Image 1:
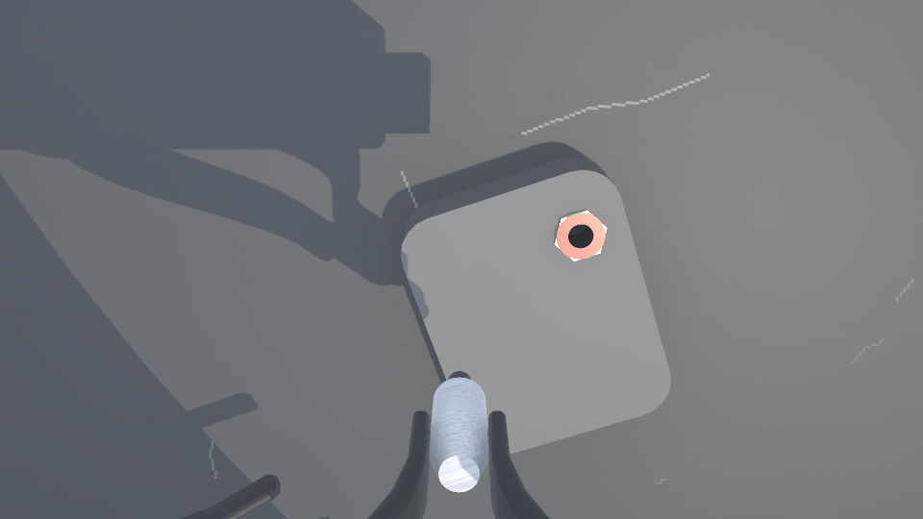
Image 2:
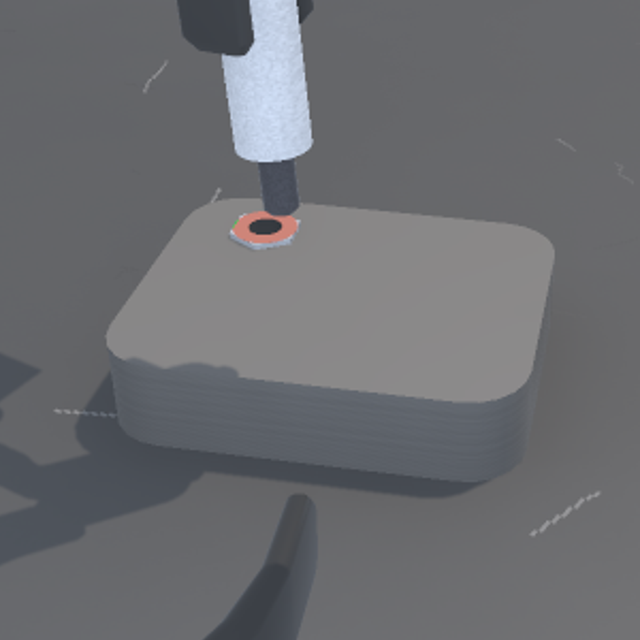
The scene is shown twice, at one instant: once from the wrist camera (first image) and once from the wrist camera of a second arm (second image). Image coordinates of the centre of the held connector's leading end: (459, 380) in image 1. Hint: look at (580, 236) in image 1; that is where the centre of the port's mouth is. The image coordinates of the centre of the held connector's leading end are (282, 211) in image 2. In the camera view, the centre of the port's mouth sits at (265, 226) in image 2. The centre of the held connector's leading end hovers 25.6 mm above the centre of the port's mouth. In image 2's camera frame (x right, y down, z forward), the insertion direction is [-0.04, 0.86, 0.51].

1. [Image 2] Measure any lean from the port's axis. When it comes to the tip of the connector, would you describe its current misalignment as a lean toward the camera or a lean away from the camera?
Toward

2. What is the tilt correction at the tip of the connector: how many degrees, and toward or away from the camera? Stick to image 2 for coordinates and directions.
2.3° away from the camera

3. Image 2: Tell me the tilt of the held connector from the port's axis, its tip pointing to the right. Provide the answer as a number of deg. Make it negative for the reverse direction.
3.4

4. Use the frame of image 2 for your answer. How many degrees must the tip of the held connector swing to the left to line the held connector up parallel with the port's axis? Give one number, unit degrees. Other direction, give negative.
3.4

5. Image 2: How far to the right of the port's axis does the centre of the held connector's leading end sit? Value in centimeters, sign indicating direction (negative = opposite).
0.30

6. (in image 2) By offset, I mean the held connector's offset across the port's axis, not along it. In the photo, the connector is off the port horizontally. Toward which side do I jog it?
The left side

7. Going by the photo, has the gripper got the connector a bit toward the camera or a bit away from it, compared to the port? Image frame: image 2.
A bit toward the camera, 40.0 mm.

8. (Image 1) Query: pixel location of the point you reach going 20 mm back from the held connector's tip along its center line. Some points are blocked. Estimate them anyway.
(459, 421)

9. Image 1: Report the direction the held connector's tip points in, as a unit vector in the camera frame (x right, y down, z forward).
[0.00, -0.26, 0.97]

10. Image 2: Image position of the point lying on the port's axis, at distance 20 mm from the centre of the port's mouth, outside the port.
(258, 131)

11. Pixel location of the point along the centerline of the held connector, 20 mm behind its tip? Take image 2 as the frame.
(266, 88)

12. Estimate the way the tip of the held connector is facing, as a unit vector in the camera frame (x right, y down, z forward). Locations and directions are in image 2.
[0.03, 0.87, 0.49]

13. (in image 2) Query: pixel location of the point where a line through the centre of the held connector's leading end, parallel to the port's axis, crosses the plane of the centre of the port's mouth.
(290, 348)

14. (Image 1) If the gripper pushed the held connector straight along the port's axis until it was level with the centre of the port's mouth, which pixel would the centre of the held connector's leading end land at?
(459, 333)

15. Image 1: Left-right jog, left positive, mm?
-34.9 mm

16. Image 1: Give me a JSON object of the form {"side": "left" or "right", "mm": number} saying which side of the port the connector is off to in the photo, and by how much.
{"side": "left", "mm": 34.9}
